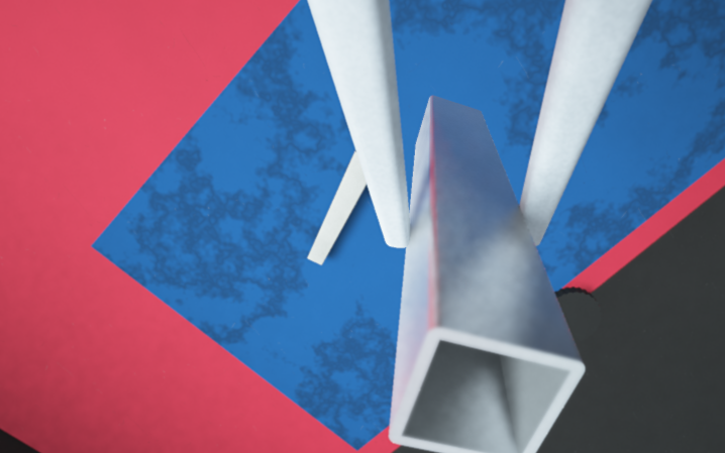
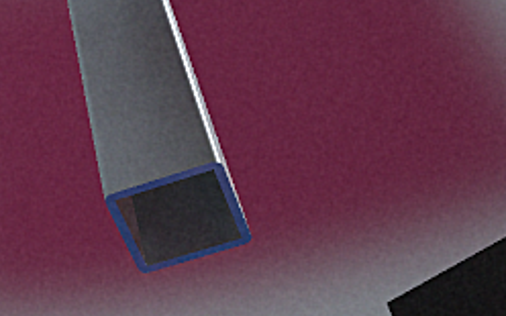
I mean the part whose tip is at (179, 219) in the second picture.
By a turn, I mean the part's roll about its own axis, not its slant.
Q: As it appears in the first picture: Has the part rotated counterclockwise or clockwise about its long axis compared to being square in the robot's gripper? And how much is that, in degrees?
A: Clockwise, 18°

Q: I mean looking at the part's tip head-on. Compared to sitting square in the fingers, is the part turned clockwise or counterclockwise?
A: Counterclockwise

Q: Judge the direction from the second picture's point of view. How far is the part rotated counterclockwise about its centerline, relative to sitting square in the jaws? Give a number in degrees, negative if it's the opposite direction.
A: 18

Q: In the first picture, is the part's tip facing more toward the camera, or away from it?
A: Away
